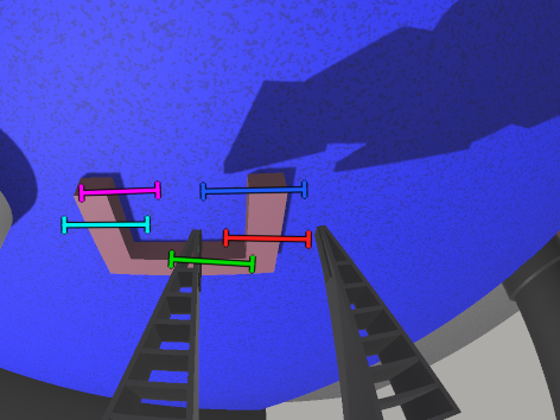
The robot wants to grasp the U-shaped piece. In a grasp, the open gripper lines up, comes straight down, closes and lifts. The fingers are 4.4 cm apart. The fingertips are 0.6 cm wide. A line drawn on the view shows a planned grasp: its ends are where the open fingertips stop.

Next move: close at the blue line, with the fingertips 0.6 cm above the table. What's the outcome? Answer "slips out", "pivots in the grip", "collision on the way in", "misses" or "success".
success
